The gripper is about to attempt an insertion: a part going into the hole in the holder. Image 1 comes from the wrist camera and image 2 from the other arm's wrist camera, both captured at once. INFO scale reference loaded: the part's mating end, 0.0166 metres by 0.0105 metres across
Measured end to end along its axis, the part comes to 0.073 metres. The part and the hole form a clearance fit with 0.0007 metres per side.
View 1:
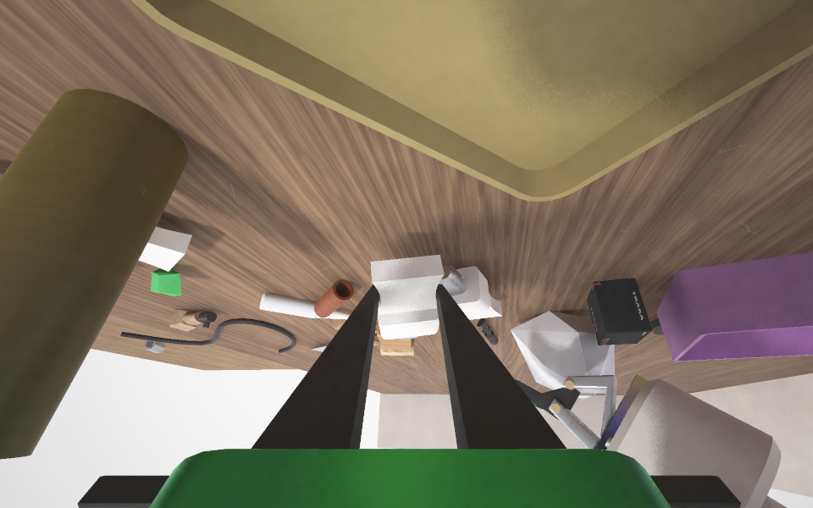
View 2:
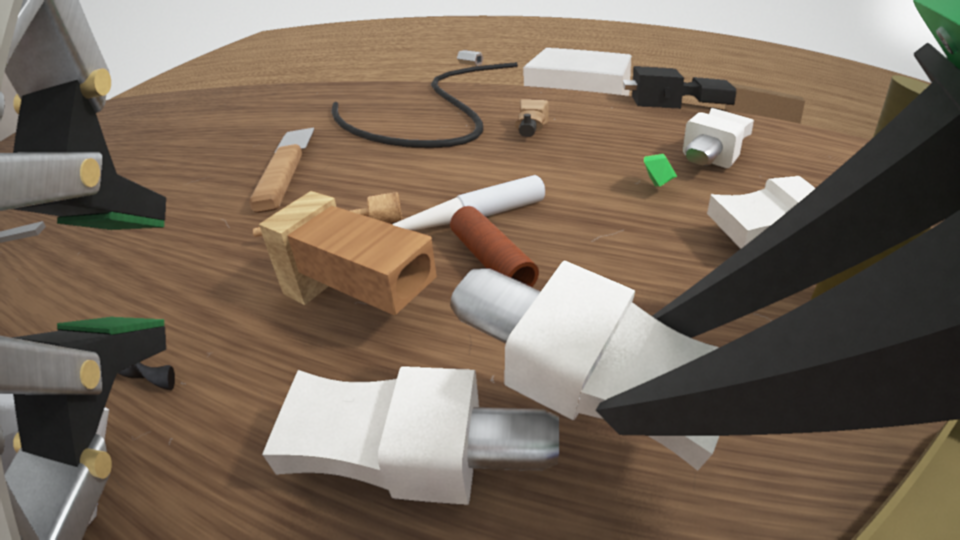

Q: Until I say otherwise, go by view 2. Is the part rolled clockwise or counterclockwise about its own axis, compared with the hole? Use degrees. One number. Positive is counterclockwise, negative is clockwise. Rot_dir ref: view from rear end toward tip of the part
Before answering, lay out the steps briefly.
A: Across its tip, its midline runs from (450, 305) to (477, 274)
Matched to the hole, that would run from (450, 303) to (477, 276)
So it's rolled about 8° counterclockwise
Answer: 8
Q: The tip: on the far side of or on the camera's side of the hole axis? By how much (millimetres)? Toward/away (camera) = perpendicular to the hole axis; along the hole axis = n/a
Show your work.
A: View 2: tip at (464, 289), hole at (413, 276)
View 1: tip at (408, 332), hole at (393, 323)
Let g be the gap along the axis, d the offset away from view 2's camera, and s the offset downward in view 2
s ≈ -1.4 mm
In view 2 it looks 13.7 mm out along the axis: 0.83 g + 0.56 d = 13.7
In view 1 it looks -7.1 mm out along the axis: 0.28 g + 0.83 d + 0.48 s = -7.1
Solving: g = 28.1 mm, d = -17.2 mm
Answer: 17.2 mm to the camera's side
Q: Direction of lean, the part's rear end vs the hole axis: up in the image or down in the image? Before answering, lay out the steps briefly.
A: Tip at (464, 289)
50 mm back along its center line: (639, 371)
If it were straight, that would be at (645, 354)
The difference has a component of 18.3 px down in the image
At about 4.3 px/mm, that's 18.3 / 4.3 = 4.3 mm
Its rear end leans asin(4.3 / 50) = 5° that way, so its tip points up in the image
Answer: down
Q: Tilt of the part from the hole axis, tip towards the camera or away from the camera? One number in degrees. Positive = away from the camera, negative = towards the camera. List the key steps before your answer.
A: Tip at (464, 289)
50 mm back along its center line: (639, 371)
If it were straight, that would be at (645, 354)
The difference has a component of 1.8 px away from the camera
At about 0.47 px/mm, that's 1.8 / 0.47 = 3.8 mm
Its rear end leans asin(3.8 / 50) = 4° that way, so its tip points towards the camera
Answer: -4
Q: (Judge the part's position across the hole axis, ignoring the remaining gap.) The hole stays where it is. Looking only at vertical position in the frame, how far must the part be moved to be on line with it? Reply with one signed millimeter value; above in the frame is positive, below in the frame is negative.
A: -1.4 mm
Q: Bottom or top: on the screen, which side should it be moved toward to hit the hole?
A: bottom
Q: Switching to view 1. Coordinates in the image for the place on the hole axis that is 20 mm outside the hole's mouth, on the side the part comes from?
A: (392, 314)
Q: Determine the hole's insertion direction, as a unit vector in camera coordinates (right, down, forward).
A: [0.02, 0.46, 0.89]
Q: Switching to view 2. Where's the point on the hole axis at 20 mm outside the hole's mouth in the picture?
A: (465, 295)
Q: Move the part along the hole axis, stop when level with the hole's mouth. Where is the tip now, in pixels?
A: (385, 260)
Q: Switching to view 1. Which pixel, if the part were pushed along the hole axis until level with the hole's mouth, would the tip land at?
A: (409, 342)
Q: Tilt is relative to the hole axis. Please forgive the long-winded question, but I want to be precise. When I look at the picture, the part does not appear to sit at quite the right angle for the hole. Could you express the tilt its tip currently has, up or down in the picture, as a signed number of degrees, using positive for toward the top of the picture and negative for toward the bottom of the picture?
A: -6°
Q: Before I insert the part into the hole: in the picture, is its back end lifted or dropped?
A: Lifted
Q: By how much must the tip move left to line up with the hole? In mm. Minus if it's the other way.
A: 10.4
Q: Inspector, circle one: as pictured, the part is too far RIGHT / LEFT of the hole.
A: Right
